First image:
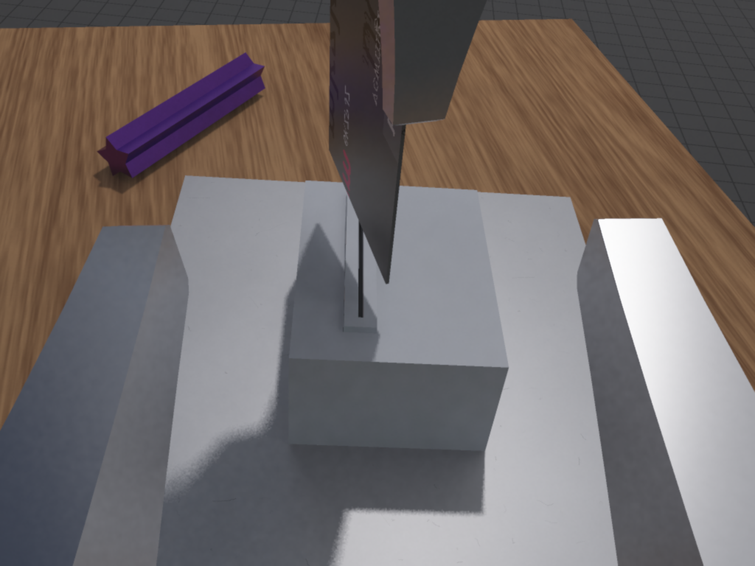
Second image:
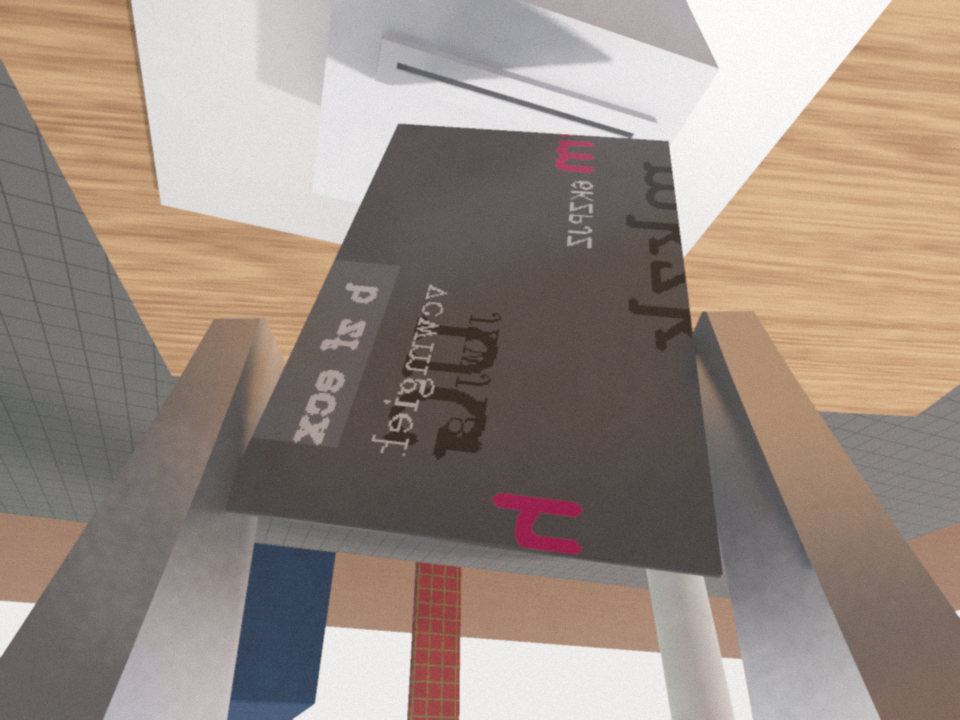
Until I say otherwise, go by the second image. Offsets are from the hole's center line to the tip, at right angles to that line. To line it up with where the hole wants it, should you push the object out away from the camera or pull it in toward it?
Push out
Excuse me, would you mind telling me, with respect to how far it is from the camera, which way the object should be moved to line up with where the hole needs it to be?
Farther from the camera
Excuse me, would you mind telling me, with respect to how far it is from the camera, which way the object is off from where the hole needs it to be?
Too near the camera
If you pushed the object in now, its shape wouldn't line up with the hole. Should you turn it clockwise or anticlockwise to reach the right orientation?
Turn it clockwise.
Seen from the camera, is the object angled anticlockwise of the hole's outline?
Yes
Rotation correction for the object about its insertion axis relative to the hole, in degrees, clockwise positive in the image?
+18
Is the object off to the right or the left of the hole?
It's off to the right.
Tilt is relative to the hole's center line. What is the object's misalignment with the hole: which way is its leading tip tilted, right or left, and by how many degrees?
Right, 8 degrees
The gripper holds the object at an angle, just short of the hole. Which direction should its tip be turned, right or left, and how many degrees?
Left, 8 degrees
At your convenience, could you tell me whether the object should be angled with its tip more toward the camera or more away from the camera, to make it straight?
Toward
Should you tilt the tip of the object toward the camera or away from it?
toward
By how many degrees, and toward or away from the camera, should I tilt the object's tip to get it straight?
5 degrees, toward the camera.
